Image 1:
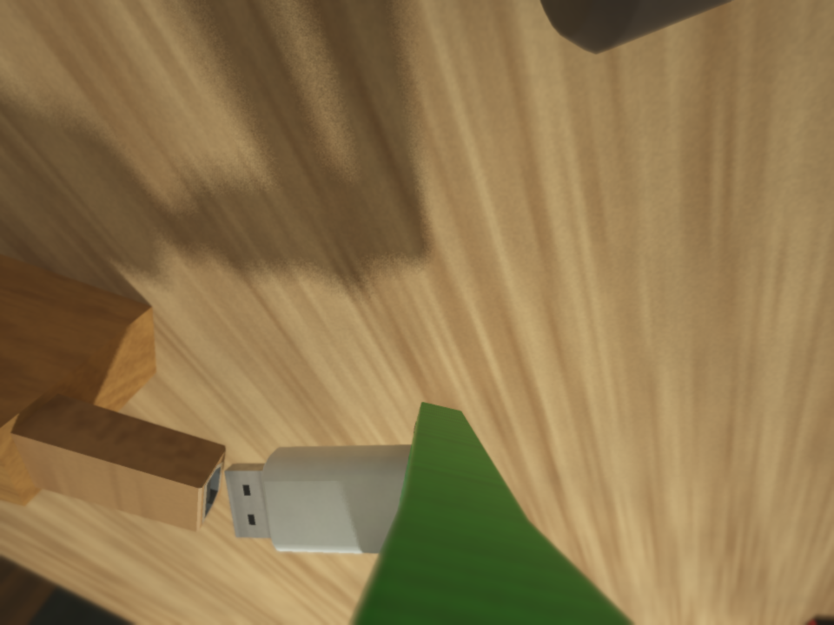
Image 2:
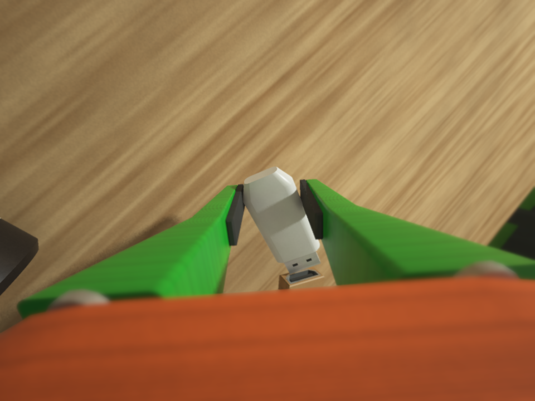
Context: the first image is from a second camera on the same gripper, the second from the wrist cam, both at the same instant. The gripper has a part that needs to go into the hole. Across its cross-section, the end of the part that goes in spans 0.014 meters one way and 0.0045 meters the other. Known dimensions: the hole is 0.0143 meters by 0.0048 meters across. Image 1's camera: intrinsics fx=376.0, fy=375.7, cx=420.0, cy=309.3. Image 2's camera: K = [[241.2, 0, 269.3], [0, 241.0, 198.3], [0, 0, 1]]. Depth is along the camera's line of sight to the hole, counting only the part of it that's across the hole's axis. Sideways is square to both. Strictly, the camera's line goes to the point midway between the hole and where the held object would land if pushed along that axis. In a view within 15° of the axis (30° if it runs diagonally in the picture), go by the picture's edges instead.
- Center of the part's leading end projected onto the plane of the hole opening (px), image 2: (303, 274)
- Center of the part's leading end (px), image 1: (236, 497)

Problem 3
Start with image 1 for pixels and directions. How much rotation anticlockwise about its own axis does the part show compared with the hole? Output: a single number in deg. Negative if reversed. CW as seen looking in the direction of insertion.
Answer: -26.0

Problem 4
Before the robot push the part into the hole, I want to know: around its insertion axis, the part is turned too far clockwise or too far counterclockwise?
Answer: Too far clockwise
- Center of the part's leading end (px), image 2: (304, 265)
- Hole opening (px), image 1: (212, 490)
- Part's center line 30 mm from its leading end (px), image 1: (382, 498)
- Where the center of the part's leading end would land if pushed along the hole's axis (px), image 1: (213, 490)

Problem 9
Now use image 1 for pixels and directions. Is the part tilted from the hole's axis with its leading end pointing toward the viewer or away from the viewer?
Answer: Away
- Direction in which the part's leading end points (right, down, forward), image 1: [-0.99, 0.07, 0.15]
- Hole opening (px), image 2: (302, 275)
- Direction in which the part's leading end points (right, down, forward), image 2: [0.39, 0.80, 0.46]
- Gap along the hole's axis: 4.5 mm
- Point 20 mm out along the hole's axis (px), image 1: (311, 519)

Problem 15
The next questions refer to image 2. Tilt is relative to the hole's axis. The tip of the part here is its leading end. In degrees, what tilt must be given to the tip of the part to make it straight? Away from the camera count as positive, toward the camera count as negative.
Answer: -17.8°

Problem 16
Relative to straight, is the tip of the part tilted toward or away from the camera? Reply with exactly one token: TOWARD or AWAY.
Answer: AWAY
